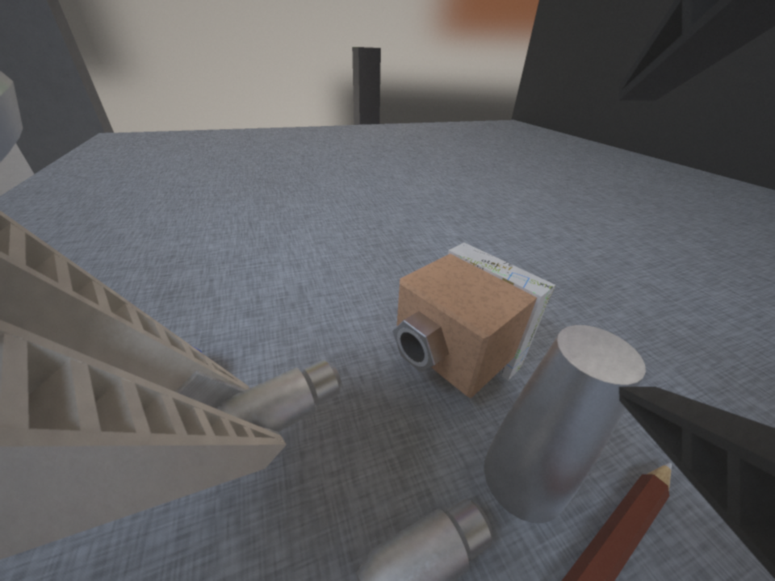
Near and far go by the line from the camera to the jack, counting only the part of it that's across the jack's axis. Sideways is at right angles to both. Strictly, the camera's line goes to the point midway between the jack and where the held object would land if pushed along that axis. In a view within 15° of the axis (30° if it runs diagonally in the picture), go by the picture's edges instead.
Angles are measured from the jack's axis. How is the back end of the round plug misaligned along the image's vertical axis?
Tilted up
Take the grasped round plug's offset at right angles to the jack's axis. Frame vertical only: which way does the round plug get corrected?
Toward the bottom
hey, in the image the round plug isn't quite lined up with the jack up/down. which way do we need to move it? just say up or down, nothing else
down
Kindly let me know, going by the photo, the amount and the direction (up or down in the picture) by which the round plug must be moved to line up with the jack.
Down, 8.5 mm
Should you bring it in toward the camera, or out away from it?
In toward the camera
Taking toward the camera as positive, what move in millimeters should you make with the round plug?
4.6 mm
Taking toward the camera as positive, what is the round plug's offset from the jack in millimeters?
-4.6 mm
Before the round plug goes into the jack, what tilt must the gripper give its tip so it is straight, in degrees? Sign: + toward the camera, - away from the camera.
-3.0°
